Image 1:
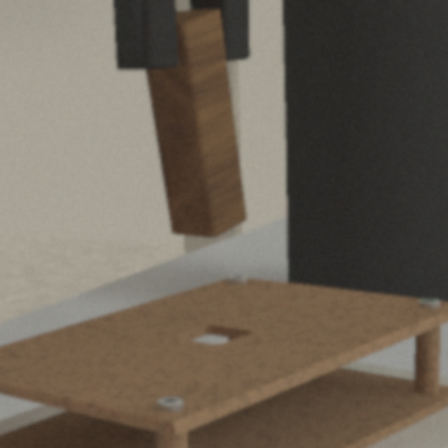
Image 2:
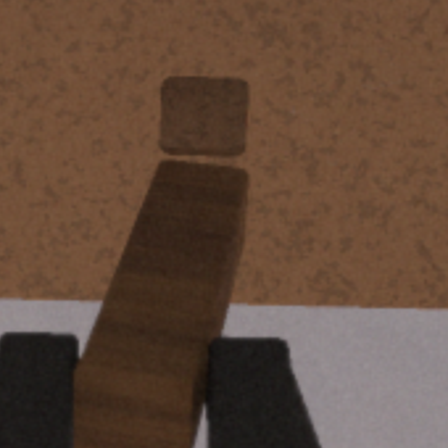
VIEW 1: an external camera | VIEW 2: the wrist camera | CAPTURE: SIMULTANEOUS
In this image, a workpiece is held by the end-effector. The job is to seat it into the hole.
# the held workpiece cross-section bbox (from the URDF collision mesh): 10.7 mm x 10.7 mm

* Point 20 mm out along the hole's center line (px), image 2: (207, 195)
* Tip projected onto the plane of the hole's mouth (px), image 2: (198, 121)
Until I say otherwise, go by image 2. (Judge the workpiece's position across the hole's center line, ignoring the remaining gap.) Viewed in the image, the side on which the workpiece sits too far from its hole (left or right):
Left
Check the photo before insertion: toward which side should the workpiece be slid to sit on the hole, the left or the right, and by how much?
The right, 0.8 mm
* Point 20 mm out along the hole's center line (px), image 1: (209, 230)
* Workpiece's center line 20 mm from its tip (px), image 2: (169, 305)
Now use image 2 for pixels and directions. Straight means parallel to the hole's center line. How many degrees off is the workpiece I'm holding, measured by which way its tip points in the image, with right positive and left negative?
11°
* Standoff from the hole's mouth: 20.9 mm
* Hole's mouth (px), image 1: (212, 334)
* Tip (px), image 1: (209, 226)
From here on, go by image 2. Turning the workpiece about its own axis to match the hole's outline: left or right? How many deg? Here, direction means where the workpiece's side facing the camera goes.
0°
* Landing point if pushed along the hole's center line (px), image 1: (212, 335)
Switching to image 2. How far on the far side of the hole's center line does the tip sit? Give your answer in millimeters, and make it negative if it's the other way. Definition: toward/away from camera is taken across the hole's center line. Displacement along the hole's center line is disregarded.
+0.6
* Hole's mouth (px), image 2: (204, 116)
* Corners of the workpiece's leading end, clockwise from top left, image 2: (158, 157), (249, 169), (244, 249), (155, 237)
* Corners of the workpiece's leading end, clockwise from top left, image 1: (169, 233), (204, 214), (249, 218), (214, 238)
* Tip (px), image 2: (201, 204)
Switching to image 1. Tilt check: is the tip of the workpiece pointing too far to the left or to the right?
right
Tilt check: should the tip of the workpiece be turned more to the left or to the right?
left
